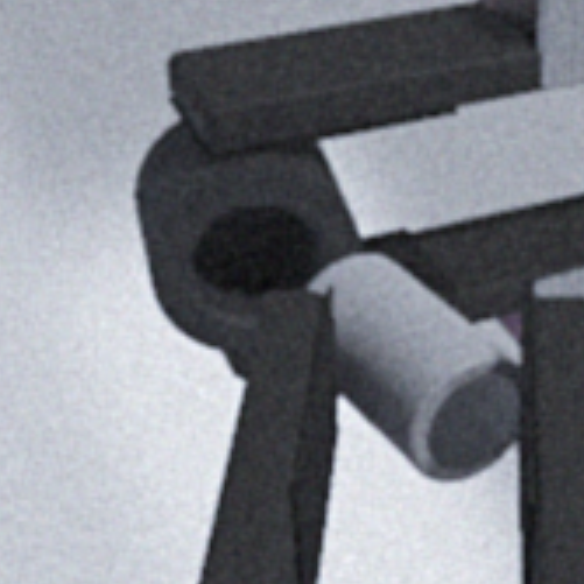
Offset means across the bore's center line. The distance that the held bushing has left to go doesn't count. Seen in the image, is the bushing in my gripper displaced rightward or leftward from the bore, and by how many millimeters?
Rightward, 10 mm
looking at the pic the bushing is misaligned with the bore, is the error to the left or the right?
to the right
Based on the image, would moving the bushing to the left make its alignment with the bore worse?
No
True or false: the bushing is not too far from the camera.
True
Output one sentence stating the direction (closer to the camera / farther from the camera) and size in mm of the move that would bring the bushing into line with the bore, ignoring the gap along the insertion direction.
Move it 5 mm farther from the camera.
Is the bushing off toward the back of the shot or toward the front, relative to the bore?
Toward the front
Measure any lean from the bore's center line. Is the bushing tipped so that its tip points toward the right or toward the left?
Its tip points toward the left.
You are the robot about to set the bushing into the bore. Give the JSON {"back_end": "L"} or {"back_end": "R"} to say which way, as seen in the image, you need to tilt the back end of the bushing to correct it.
{"back_end": "L"}
